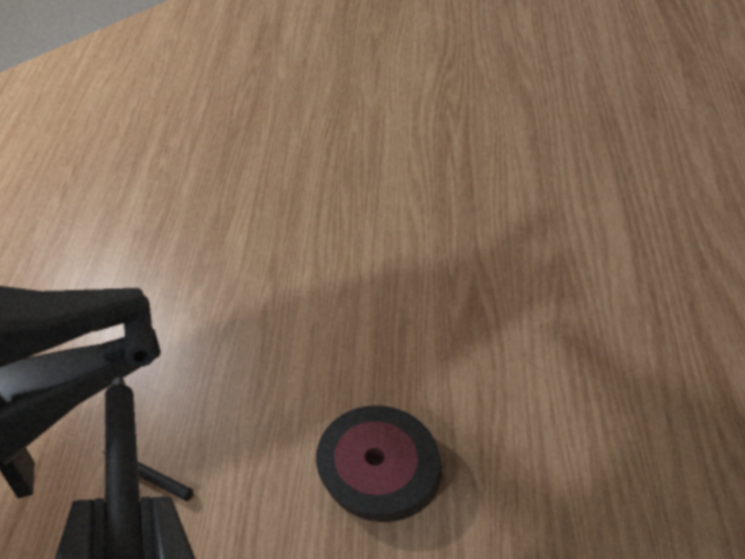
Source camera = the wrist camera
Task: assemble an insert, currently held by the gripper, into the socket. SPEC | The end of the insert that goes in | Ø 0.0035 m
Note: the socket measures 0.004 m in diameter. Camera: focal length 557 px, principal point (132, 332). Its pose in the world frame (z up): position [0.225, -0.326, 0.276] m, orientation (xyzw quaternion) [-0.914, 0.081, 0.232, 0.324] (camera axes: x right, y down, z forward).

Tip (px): (118, 382)
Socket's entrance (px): (140, 356)
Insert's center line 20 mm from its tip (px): (120, 439)
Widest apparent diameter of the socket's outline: 15 px
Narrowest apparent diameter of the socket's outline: 12 px
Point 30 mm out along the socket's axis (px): (147, 445)
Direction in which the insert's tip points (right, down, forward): [-0.04, -0.61, 0.79]
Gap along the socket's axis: 1.2 mm
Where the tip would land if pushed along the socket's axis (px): (118, 379)
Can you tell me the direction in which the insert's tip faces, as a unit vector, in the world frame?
[-0.15, 0.97, -0.18]
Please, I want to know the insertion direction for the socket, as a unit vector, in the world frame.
[-0.15, 0.97, -0.18]
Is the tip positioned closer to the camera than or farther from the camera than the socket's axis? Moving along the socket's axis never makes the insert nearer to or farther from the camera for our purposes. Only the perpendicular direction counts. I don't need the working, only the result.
Farther
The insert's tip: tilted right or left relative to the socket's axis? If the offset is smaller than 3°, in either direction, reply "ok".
ok
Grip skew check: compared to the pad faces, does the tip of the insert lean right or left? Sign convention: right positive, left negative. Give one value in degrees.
0.0
